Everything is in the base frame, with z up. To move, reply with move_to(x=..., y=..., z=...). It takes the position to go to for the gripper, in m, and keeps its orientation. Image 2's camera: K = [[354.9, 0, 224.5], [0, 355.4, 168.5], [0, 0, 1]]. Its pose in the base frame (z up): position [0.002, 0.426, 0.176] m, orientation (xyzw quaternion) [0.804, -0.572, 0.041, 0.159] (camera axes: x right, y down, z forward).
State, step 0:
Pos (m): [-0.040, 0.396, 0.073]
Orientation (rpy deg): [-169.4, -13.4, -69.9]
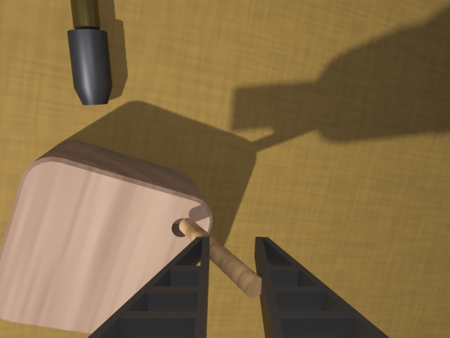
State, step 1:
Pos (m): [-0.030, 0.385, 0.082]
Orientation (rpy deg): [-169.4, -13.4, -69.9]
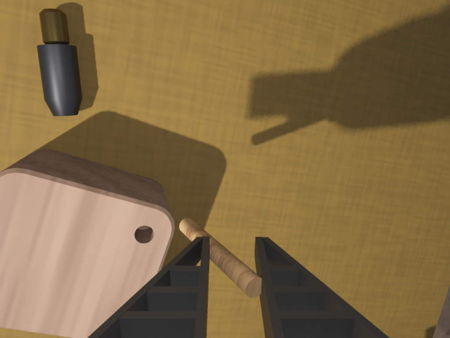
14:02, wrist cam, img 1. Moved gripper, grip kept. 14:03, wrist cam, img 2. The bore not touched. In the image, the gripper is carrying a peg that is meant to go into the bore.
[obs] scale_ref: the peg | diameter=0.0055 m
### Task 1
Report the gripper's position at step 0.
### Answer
[-0.040, 0.396, 0.073]
